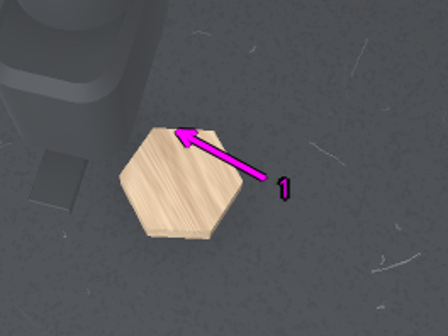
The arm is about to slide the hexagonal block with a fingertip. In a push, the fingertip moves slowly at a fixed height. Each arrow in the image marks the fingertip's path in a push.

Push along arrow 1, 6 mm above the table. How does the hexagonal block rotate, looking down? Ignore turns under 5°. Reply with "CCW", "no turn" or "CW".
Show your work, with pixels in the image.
The push goes from (263, 177) to (179, 132).
In the image, it goes mostly left.
The center of mass is at (180, 182).
The push's line passes above the center of mass.
Pushing left, above the center of mass, turns it counterclockwise.
Answer: CCW
